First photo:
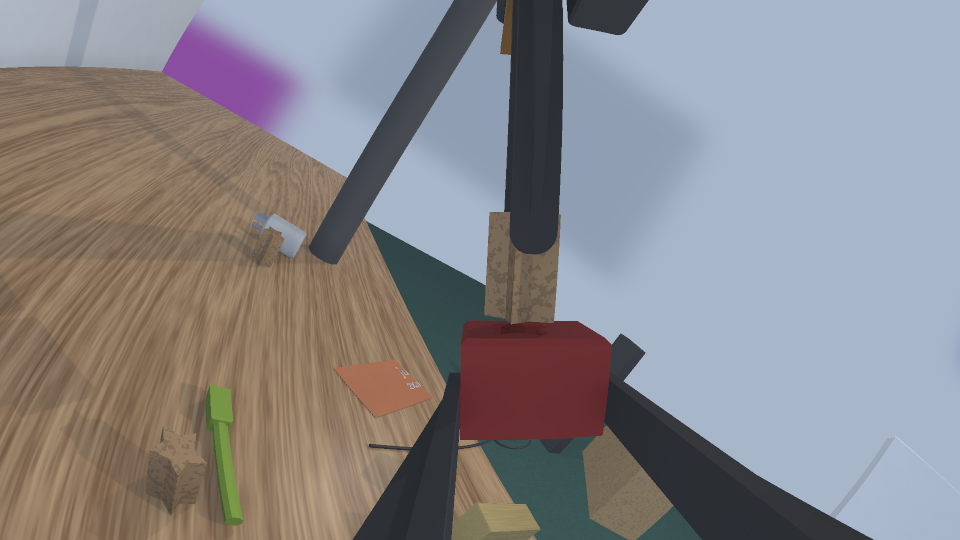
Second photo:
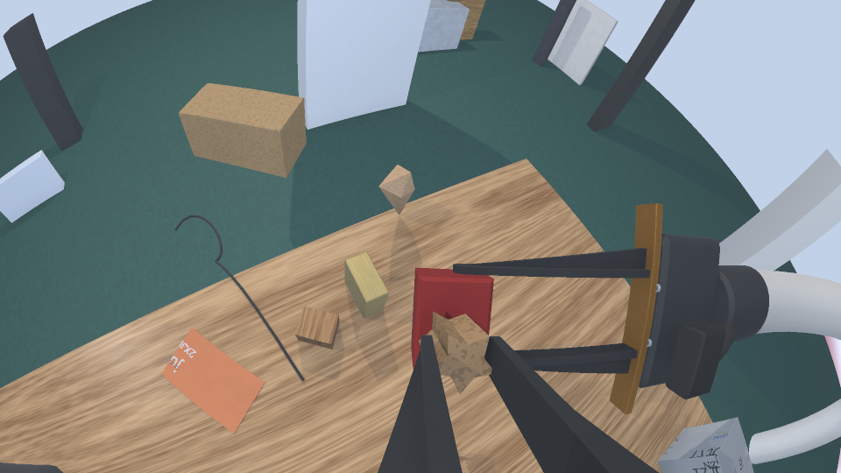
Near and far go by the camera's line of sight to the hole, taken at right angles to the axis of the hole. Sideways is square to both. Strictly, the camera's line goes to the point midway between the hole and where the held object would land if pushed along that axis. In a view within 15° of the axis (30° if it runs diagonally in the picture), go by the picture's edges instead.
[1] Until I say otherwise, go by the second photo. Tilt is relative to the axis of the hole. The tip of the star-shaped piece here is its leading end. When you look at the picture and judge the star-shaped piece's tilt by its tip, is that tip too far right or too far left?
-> The tip is too far left.

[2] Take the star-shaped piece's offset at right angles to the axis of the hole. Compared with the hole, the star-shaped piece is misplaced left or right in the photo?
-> Left

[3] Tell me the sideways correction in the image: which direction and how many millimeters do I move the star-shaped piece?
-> Right, 2 mm

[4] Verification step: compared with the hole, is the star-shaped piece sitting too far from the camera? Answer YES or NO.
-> NO

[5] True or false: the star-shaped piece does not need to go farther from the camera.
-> False

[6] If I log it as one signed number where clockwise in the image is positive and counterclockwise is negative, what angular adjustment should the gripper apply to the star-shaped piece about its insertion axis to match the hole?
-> 15°
